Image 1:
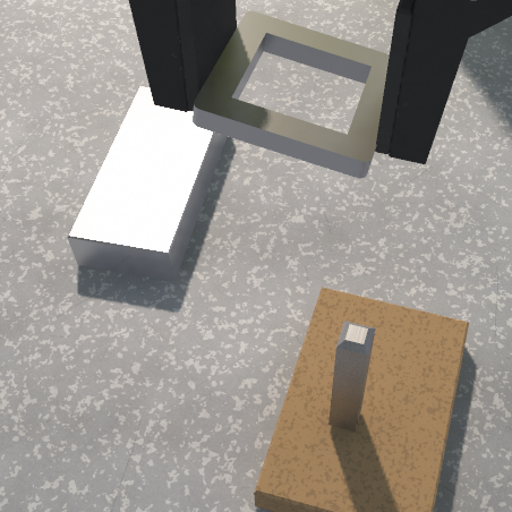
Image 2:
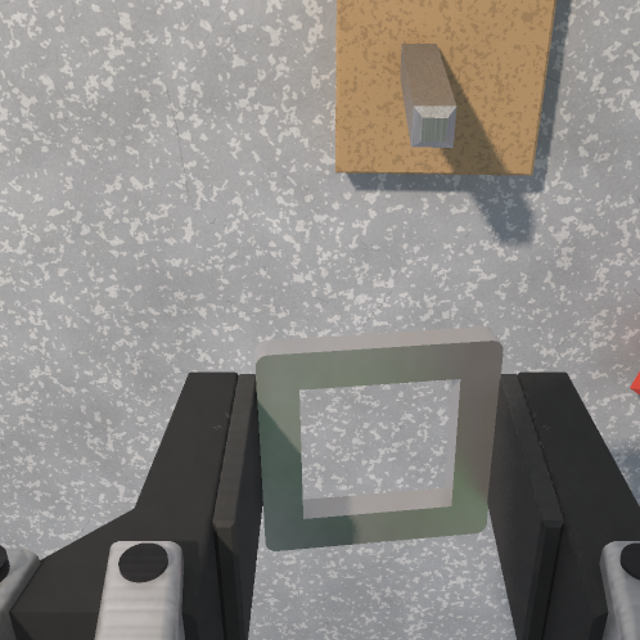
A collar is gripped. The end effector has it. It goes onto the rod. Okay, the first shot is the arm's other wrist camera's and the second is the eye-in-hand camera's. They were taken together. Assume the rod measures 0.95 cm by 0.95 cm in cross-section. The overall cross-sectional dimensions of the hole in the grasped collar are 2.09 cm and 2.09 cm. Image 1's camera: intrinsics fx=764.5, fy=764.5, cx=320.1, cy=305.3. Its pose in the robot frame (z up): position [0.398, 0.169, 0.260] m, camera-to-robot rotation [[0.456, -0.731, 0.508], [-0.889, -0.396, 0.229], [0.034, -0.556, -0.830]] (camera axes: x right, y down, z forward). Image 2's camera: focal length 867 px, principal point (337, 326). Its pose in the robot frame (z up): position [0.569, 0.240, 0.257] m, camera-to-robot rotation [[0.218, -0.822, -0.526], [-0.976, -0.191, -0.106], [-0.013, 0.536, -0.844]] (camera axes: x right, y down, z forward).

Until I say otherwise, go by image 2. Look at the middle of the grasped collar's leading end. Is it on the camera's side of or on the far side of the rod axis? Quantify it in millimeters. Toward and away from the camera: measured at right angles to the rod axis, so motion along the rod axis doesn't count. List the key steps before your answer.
Image 2: leading end at (374, 433), rod at (434, 130)
Image 1: leading end at (301, 99), rod at (356, 334)
Let g be the gap along the axis, d the offset away from image 2's camera, and s the offset to the right in image 2
s ≈ -16.5 mm
In image 2 it looks 37.6 mm out along the axis: 0.35 g + 0.93 d + 0.11 s = 37.6
In image 1 it looks 41.4 mm out along the axis: 0.53 g - 0.85 d + 0.04 s = 41.4
Solving: g = 91.9 mm, d = 7.8 mm
So: 7.8 mm to the far side
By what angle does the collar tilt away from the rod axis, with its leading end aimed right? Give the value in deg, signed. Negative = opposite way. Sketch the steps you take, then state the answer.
Leading end at (374, 433)
10 mm back along its center line: (386, 478)
If it were straight, that would be at (376, 483)
The difference has a component of 11.5 px right
At about 7.8 px/mm, that's 11.5 / 7.8 = 1.5 mm
Its rear end leans asin(1.5 / 10) = 9° that way, so its leading end points left
So: -9
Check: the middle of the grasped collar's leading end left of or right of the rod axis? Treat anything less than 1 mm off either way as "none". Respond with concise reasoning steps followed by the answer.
Leading end at (374, 433), rod at (434, 130)
Gap along the axis ≈ 92.1 mm
Pushed straight on, it lands at (365, 174)
Its miss has a component of 74.0 px left
Scale that way ≈ 4.48 px/mm
Offset = 74.0 / 4.48 = 16.5 mm
So: Left
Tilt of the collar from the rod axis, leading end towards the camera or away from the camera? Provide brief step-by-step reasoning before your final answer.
If it were straight, the collar would be seen about 39° from end-on
It's seen about 36° from end-on
Its rear end leans 39 - 36 = 3° towards the camera, so its leading end points away from the camera
So: Away
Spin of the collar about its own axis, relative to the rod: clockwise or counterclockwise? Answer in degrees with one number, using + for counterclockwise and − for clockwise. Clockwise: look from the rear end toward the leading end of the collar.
1
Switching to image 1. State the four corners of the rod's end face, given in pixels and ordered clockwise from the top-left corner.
(349, 324), (368, 328), (363, 344), (345, 339)
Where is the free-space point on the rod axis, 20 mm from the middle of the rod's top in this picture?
(362, 295)
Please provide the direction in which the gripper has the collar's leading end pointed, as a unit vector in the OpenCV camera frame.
[-0.19, 0.58, 0.79]
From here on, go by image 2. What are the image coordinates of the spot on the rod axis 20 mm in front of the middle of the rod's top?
(442, 164)
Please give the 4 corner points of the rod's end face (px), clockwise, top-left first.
(422, 117), (447, 118), (445, 142), (421, 141)
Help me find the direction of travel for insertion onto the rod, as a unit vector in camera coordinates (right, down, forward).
[0.01, -0.54, 0.84]
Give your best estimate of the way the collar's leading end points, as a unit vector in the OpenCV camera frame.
[-0.12, -0.46, 0.88]
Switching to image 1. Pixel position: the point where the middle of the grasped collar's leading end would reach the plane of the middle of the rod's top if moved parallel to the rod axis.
(296, 352)
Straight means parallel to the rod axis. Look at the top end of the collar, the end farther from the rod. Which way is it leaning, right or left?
Right
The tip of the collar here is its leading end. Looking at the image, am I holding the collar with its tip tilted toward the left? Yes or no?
Yes
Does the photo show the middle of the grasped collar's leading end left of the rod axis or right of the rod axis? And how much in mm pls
16.7 mm left
